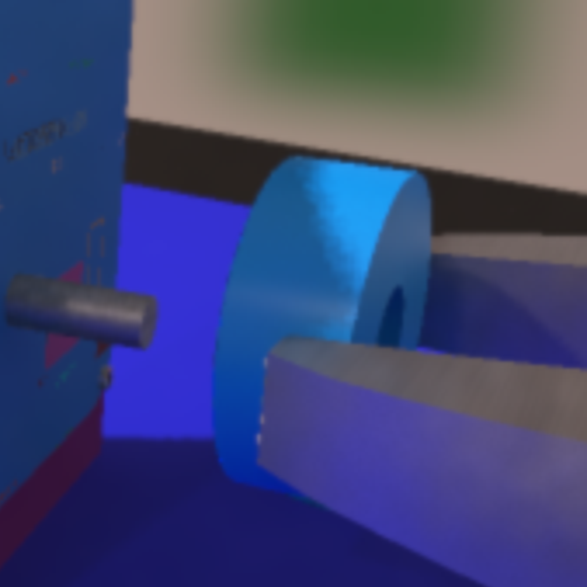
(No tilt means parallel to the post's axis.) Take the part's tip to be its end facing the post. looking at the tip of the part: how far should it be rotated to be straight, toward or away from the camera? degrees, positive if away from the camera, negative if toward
-6°

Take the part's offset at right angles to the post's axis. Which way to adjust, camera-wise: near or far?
Far.

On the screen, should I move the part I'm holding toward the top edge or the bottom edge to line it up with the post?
bottom

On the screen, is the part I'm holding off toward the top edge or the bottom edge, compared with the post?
top

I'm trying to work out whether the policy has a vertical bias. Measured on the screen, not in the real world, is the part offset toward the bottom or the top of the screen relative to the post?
Top
